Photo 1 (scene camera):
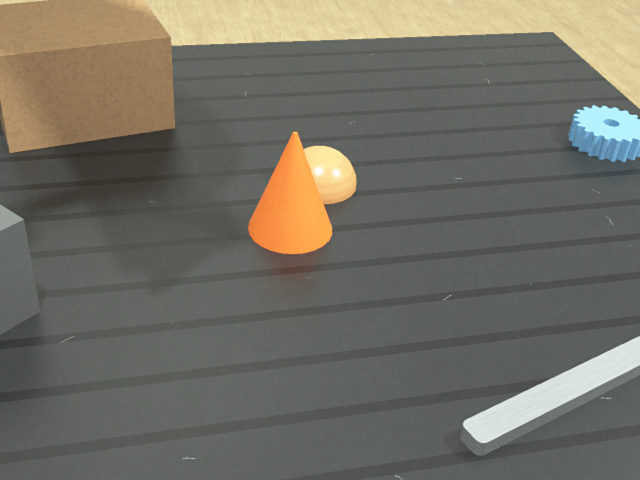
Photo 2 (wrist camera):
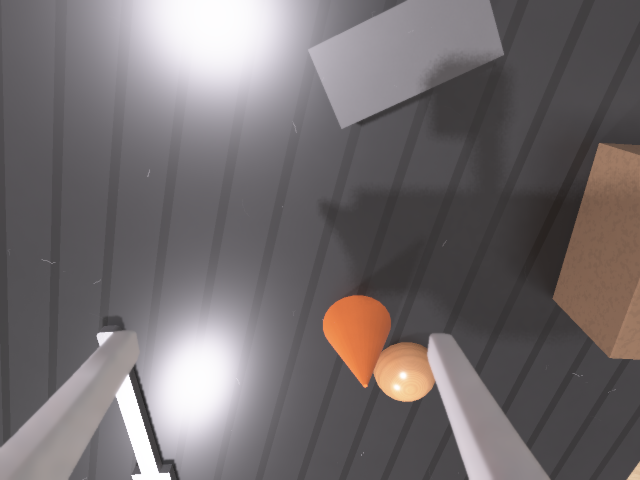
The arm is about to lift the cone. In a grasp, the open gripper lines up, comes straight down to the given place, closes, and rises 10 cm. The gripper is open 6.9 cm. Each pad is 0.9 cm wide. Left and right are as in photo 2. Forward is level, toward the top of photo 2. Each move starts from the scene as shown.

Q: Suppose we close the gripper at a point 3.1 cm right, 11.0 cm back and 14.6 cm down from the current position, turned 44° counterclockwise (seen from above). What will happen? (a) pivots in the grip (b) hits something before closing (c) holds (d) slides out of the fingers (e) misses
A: d

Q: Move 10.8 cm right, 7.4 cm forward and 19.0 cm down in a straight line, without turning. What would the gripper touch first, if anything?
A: The block

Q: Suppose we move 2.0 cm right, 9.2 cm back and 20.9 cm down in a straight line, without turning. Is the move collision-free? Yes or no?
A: No

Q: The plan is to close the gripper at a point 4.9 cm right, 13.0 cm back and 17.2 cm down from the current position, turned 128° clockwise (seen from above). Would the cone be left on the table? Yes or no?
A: Yes

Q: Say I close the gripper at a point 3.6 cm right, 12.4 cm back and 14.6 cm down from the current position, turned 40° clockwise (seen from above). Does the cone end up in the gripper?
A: Yes.
